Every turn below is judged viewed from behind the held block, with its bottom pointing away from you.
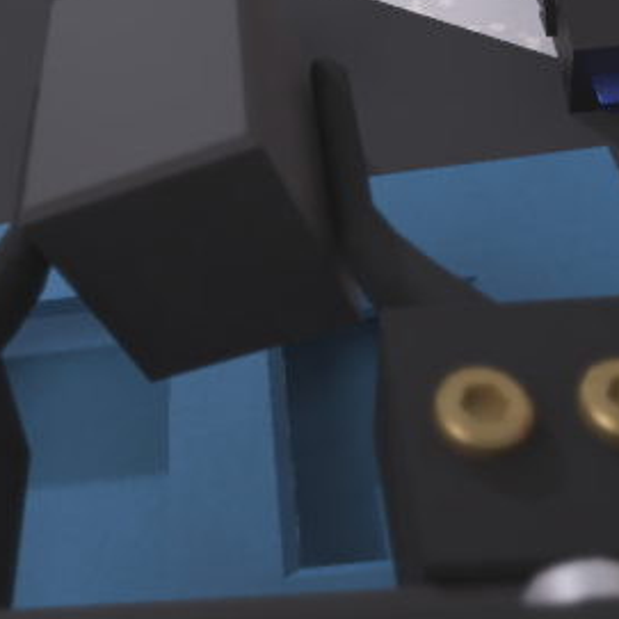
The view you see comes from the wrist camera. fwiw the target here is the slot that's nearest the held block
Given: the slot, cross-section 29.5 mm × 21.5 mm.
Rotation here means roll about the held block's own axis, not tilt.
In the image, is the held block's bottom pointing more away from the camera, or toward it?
away

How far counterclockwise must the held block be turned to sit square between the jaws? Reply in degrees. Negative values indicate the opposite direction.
0

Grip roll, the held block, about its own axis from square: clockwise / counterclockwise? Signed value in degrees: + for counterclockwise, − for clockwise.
0
